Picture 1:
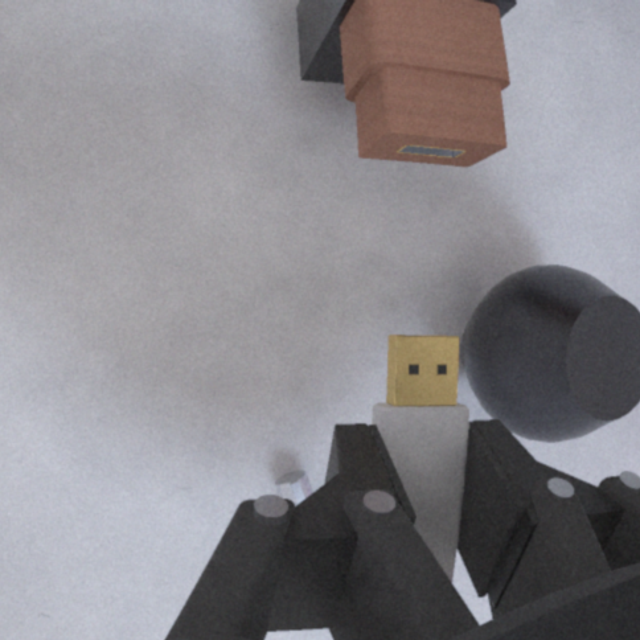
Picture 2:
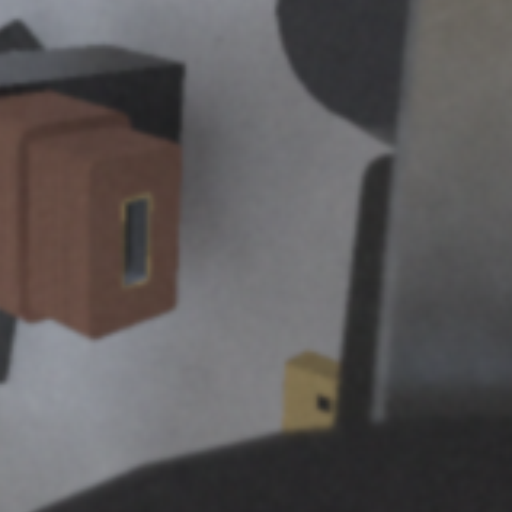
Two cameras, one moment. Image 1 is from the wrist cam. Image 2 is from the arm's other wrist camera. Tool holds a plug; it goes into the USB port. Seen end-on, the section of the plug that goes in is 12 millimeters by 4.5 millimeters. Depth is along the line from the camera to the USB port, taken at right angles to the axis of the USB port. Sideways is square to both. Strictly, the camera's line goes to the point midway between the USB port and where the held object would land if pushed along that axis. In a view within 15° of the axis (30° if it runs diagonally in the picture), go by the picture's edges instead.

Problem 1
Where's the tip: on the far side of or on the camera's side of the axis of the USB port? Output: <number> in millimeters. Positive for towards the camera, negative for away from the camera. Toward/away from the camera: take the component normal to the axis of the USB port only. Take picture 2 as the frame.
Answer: 5.0

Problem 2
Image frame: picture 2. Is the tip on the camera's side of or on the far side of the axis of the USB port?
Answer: Camera's side
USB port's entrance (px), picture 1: (431, 151)
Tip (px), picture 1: (423, 335)
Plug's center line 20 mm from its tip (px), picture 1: (419, 449)
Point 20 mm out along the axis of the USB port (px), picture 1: (436, 252)
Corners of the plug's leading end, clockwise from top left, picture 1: (387, 334), (449, 335), (460, 336), (396, 335)
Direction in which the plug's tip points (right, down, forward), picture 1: [0.01, -1.00, -0.06]
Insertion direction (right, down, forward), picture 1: [0.00, -1.00, -0.05]
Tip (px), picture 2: (293, 400)
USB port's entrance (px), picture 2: (135, 241)
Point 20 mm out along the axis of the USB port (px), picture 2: (244, 283)
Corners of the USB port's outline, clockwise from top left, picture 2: (124, 202), (149, 195), (147, 278), (122, 287)
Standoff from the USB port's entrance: 35.8 mm
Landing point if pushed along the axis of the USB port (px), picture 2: (83, 307)
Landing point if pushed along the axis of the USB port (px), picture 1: (417, 133)
